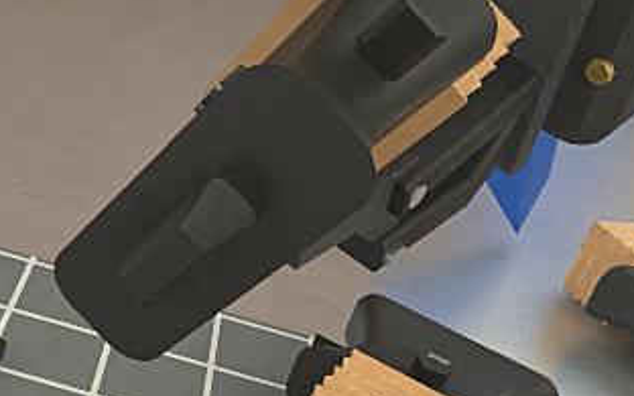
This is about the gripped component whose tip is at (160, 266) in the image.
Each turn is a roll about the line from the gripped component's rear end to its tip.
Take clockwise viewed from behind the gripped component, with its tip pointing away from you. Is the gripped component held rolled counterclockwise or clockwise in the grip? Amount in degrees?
29 degrees counterclockwise
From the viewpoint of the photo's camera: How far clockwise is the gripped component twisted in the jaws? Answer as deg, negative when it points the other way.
+29
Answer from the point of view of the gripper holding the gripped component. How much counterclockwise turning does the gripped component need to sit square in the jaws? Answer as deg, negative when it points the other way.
-29
